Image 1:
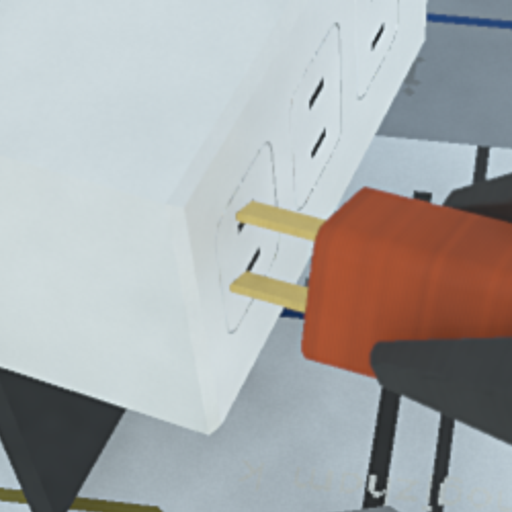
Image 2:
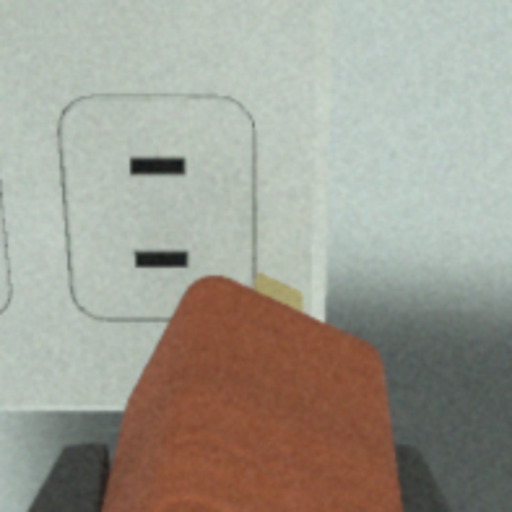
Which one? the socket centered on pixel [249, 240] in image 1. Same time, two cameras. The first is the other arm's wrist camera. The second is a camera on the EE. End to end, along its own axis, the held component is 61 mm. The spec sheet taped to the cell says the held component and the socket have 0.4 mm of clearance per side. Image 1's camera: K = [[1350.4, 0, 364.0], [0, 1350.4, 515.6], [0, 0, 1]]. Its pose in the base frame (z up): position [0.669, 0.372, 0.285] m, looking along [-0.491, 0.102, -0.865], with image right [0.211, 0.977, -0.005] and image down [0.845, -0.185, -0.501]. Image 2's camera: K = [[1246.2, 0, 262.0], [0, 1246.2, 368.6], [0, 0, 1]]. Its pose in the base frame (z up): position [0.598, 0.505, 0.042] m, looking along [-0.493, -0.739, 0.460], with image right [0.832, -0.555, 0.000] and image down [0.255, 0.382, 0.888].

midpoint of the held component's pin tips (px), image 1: [239, 245]
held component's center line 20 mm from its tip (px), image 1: [350, 276]
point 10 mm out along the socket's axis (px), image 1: [300, 255]
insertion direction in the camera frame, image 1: [-0.93, -0.31, 0.18]
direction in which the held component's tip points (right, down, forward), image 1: [-0.94, -0.29, 0.20]
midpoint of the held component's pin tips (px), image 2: [255, 324]
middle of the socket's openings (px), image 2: [159, 213]
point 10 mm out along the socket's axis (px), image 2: [153, 242]
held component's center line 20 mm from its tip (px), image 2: [251, 401]
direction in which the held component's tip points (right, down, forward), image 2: [0.02, -0.48, 0.88]
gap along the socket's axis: 4.7 mm
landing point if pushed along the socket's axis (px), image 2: [255, 309]
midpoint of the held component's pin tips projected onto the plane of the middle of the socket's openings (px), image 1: [213, 238]
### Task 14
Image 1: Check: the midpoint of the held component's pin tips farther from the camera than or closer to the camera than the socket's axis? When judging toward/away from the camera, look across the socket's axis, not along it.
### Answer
closer
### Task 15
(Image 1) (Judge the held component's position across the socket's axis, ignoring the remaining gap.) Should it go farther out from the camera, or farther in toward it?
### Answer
Farther out from the camera, 18.4 mm.
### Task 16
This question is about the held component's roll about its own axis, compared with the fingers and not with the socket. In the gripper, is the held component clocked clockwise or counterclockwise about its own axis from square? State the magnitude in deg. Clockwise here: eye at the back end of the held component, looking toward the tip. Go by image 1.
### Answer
26.9° clockwise
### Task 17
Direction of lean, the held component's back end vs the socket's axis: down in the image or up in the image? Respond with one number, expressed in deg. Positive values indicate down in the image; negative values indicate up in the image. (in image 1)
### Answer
-1.4
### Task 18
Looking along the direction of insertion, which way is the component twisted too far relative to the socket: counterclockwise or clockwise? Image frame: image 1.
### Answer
clockwise
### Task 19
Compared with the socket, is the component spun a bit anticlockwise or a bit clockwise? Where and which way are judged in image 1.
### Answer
clockwise
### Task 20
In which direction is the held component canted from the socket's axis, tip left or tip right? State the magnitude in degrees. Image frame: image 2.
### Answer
0.6° right
